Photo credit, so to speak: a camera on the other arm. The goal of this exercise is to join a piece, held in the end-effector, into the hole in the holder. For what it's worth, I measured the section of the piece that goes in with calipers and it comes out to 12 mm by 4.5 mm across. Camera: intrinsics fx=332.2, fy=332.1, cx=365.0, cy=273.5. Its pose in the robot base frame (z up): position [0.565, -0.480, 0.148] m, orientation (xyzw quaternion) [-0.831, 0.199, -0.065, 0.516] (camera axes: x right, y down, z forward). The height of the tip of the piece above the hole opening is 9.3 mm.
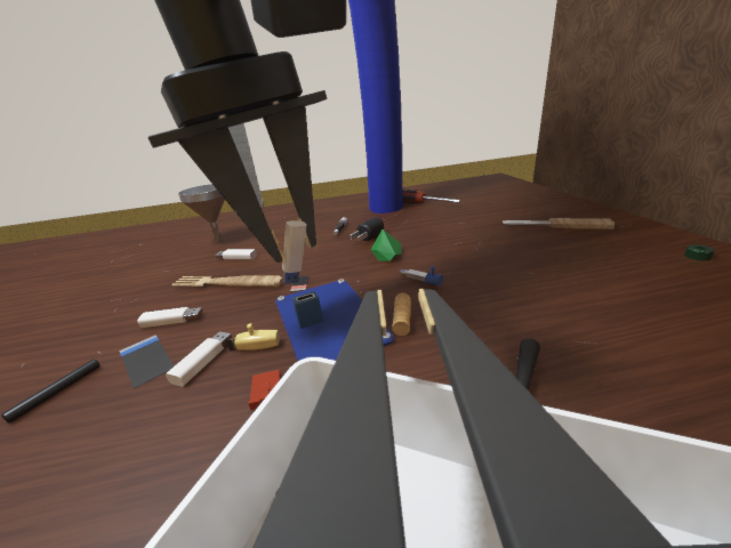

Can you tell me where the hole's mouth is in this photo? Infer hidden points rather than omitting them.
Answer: x=305, y=297
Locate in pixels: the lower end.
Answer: x=290, y=282
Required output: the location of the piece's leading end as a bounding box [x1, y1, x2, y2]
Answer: [282, 279, 298, 284]
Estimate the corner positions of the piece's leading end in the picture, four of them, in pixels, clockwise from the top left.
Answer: x=282, y=281, x=296, y=279, x=298, y=282, x=284, y=284
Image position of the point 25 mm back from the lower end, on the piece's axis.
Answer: x=293, y=255
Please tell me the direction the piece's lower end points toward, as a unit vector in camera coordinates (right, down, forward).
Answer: [-0.19, 0.86, 0.47]
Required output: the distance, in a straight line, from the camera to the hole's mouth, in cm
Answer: 27.4 cm
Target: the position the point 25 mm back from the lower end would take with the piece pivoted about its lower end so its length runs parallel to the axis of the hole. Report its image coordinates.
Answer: x=284, y=254
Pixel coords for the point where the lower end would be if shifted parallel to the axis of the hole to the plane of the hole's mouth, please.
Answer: x=292, y=291
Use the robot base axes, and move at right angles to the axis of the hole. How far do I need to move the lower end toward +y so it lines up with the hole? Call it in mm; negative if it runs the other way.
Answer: -14.7
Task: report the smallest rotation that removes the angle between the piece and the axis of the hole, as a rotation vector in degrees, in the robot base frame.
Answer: [-8, -15, 0]
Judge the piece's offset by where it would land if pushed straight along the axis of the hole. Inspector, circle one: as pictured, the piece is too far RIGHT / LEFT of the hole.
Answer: Left
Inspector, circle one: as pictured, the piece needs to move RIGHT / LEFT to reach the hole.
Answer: Right
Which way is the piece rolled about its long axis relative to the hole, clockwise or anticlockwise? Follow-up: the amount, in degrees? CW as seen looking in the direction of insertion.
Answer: Can't tell exactly from this view: somewhere between 19° clockwise and 17° anticlockwise. A closer look or another angle would help.
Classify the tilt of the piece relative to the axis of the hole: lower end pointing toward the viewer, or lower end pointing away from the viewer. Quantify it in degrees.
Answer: 6° away
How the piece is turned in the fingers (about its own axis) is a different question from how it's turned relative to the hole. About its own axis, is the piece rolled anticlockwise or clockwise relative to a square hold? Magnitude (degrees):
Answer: Can't tell exactly from this view: probably between 29° clockwise and 8° anticlockwise. I'd look again from closer, or from another side.
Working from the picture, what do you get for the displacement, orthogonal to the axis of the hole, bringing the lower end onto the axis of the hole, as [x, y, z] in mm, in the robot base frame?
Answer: [7.2, -14.7, 0.0]
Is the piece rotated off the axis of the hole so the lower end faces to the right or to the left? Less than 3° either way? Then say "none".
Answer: left
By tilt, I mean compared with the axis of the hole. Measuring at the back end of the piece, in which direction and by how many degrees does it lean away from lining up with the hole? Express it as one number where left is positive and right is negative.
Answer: -16°
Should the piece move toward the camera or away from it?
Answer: toward
